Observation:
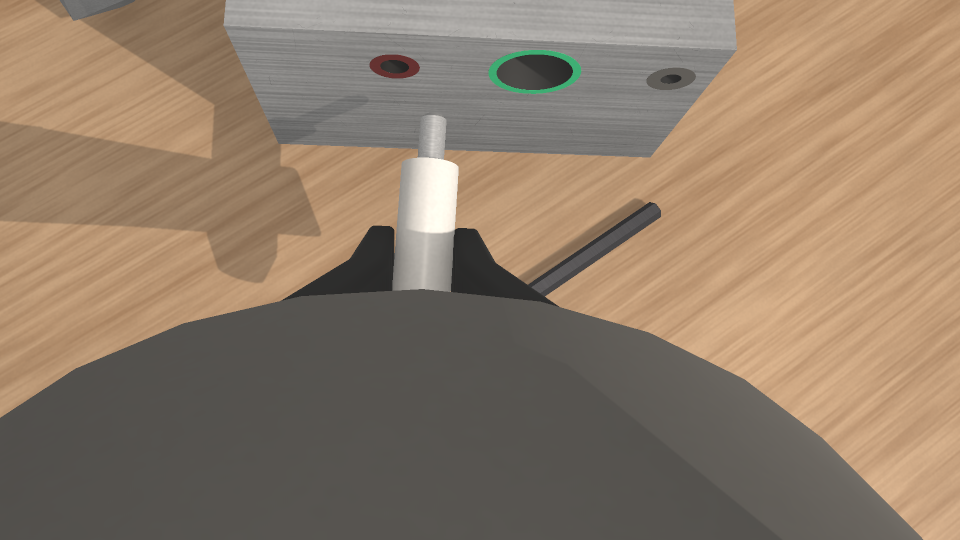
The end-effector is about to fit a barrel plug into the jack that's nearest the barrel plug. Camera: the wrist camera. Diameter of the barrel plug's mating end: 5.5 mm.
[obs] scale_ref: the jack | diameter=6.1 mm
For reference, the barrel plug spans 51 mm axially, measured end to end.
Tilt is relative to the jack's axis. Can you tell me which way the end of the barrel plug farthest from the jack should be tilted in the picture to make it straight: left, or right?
Right

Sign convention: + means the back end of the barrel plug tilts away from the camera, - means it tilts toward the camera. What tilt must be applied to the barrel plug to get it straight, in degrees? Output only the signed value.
-4

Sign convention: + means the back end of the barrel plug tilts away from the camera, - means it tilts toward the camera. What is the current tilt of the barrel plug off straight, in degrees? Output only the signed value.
+4

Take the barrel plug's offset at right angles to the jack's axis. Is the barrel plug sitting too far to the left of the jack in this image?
No

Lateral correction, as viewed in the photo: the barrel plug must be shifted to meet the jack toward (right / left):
Left

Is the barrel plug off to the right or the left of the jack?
It's off to the right.
